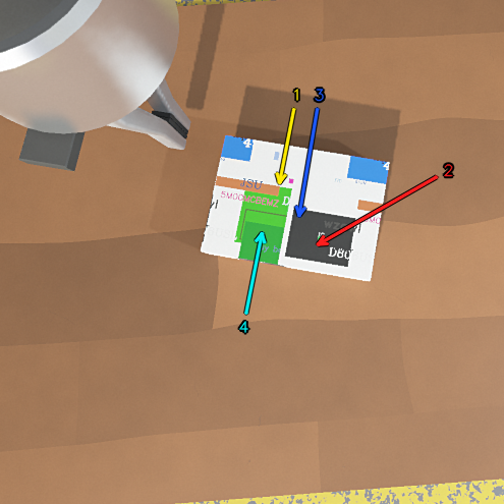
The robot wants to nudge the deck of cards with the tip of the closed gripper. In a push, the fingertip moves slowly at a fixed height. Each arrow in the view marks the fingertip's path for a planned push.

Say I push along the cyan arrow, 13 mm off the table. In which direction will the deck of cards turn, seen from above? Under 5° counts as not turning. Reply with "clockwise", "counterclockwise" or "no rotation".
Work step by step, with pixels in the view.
The push goes from (246, 313) to (261, 233).
In the view, it goes mostly up.
The center of mass is at (297, 209).
The push's line passes left of the center of mass.
Pushing up, left of the center of mass, turns it clockwise.
Answer: clockwise
